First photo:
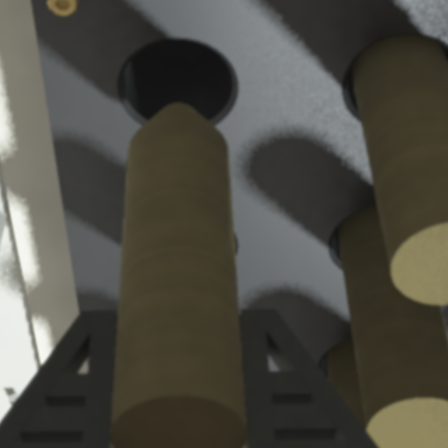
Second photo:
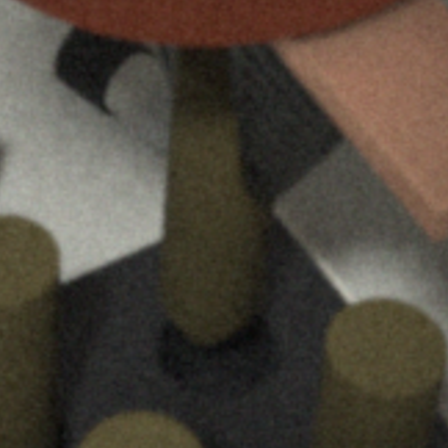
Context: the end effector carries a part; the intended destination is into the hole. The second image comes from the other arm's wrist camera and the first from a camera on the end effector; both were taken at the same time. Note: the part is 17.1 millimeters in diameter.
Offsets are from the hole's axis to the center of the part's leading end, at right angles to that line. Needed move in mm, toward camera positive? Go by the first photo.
3 mm
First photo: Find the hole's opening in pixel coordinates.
(177, 88)
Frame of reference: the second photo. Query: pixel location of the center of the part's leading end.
(205, 330)
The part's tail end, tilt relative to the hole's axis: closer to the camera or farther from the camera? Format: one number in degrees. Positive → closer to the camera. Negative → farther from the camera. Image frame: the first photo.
0
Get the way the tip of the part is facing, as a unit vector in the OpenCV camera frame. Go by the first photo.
[-0.02, -0.64, 0.77]
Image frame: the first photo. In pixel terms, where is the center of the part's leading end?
(178, 117)
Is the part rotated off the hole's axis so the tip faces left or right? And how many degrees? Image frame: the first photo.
1° left
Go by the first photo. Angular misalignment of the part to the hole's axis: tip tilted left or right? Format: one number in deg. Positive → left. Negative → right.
1
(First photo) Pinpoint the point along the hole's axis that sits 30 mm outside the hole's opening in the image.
(174, 203)
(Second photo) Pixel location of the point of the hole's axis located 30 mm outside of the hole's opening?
(228, 222)
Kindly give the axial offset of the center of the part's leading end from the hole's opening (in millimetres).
5
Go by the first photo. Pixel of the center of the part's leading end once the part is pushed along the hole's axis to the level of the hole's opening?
(178, 100)
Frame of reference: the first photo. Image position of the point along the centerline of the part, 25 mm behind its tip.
(178, 215)
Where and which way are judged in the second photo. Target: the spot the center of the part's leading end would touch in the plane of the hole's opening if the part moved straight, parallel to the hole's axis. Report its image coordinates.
(204, 348)
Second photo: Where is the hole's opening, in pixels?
(217, 342)
